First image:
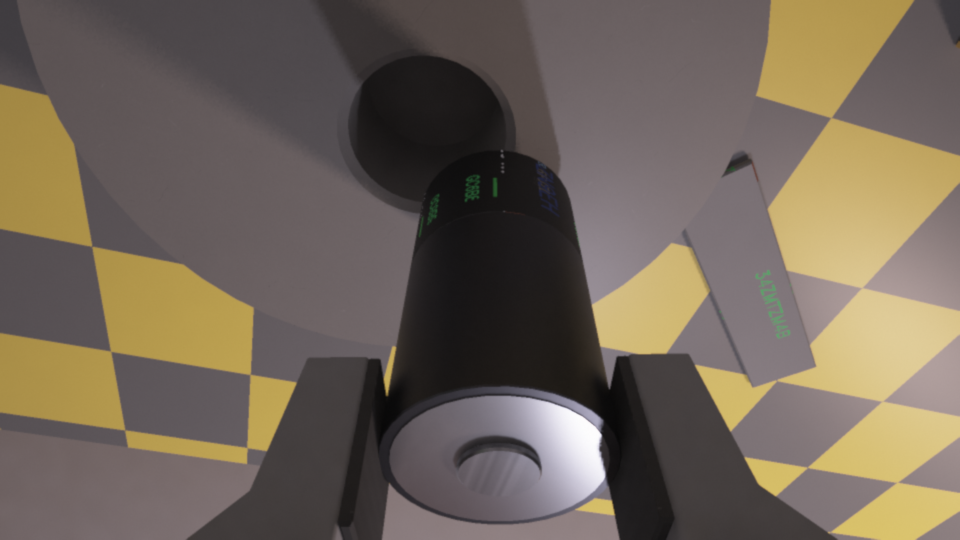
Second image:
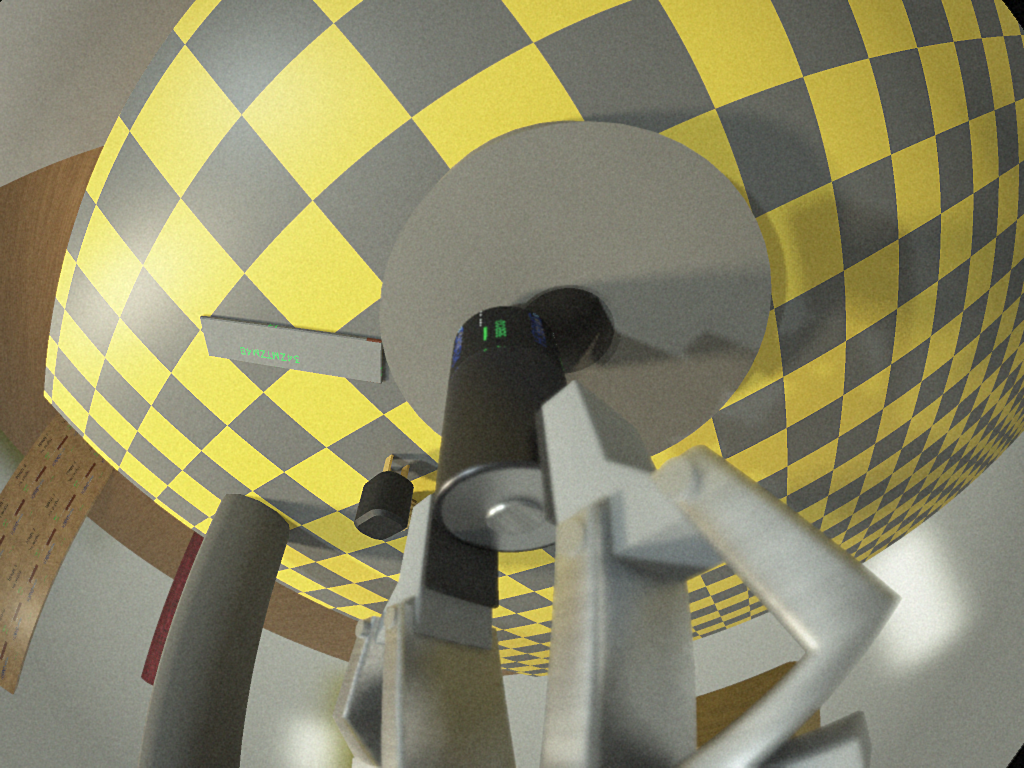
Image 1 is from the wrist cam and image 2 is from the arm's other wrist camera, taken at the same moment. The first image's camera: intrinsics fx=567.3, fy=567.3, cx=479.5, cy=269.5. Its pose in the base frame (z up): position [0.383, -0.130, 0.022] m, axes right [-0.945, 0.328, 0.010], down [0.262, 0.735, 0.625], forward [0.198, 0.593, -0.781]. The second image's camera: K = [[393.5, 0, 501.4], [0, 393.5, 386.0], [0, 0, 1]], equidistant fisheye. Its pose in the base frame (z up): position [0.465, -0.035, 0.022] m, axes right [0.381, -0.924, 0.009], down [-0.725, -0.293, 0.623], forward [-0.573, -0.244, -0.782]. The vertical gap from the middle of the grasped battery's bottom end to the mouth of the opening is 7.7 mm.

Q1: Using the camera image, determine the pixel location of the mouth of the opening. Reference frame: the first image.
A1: (427, 139)
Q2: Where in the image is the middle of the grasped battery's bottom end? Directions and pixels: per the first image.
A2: (496, 217)
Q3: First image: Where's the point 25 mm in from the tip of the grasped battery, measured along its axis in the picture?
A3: (497, 292)
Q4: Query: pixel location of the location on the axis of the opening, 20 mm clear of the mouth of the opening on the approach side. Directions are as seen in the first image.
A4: (420, 187)
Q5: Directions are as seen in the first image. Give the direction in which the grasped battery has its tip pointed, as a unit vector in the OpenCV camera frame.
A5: [0.02, -0.62, 0.78]
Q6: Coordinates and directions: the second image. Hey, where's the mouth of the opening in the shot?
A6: (567, 336)
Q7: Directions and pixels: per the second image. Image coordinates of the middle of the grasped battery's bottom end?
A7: (505, 352)
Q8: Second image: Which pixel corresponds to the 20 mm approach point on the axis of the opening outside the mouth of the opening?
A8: (576, 371)
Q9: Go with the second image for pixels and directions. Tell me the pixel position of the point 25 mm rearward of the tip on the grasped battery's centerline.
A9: (508, 402)
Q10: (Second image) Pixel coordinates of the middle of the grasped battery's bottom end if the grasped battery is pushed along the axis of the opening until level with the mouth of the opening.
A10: (504, 339)
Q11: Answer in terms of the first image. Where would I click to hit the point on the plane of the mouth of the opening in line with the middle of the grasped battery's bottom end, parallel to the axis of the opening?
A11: (495, 199)
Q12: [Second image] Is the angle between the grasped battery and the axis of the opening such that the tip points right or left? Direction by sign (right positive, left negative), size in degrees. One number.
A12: -1
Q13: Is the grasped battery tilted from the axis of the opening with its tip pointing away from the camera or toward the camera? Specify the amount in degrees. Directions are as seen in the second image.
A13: 1° away
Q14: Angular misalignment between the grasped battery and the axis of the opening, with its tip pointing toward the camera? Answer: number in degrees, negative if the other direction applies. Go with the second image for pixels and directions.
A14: -1
